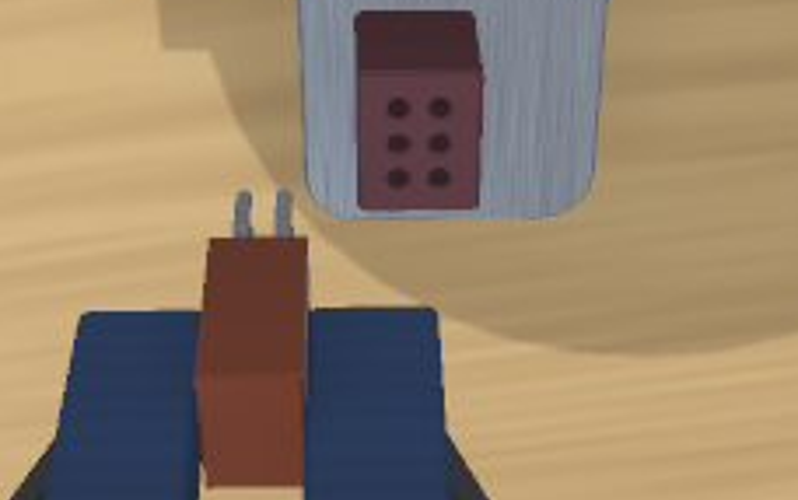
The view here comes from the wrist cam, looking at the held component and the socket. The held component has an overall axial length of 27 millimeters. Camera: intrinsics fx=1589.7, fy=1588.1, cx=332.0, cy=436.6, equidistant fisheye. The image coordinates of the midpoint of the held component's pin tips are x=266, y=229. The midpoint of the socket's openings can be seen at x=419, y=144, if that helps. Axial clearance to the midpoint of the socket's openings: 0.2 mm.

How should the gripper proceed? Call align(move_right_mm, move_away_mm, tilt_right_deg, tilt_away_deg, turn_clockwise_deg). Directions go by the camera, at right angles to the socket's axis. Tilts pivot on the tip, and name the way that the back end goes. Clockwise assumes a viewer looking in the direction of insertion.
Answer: align(13.2, -8.7, 0, 0, 0)
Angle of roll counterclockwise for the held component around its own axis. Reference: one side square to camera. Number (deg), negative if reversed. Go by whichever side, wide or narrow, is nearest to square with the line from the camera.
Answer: +6
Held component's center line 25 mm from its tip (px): x=253, y=420
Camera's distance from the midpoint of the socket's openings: 13.5 cm
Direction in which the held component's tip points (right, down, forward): [0.01, -0.68, 0.74]
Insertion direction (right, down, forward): [0.01, -0.68, 0.74]
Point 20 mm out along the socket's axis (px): x=429, y=287
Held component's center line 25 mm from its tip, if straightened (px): x=253, y=420
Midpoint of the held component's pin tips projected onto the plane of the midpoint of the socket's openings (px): x=266, y=228
